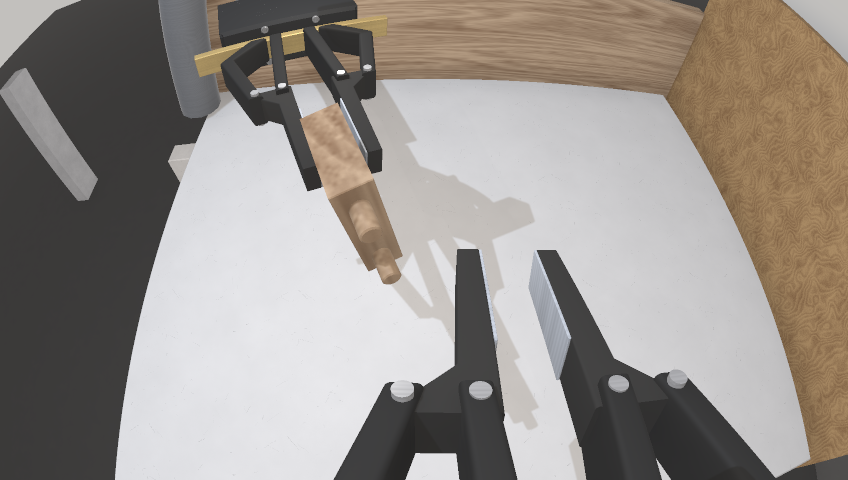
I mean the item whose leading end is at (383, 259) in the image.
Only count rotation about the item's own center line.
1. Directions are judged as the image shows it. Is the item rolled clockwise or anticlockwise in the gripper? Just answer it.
anticlockwise
